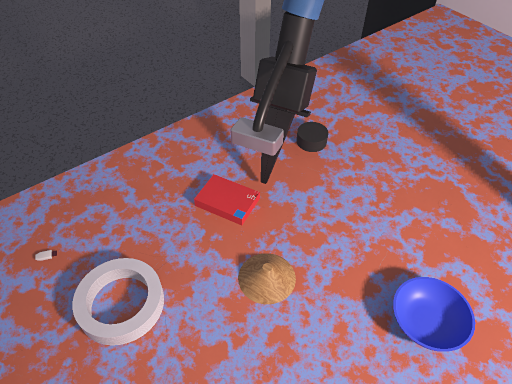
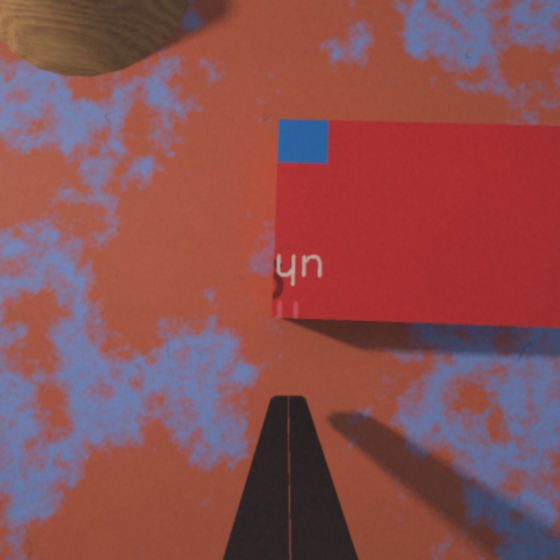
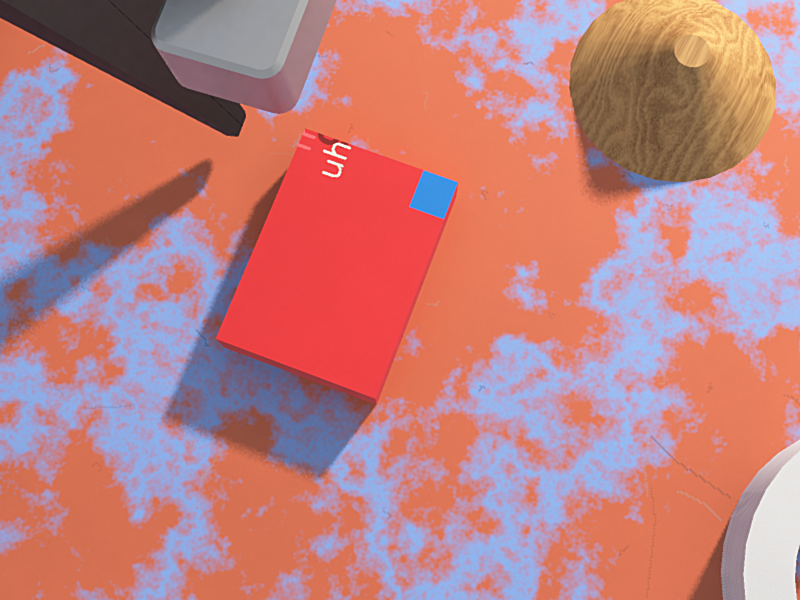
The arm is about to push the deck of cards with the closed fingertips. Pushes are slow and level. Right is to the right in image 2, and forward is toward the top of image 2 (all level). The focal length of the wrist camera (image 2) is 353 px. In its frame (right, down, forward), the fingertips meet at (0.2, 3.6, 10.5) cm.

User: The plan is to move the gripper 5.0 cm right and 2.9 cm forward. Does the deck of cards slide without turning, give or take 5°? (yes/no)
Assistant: no

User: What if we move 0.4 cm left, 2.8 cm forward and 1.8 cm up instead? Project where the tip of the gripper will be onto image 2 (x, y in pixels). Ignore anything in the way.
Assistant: (270, 306)

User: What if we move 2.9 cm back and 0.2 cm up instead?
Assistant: (288, 503)

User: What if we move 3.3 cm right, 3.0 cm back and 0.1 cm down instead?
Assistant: (403, 505)
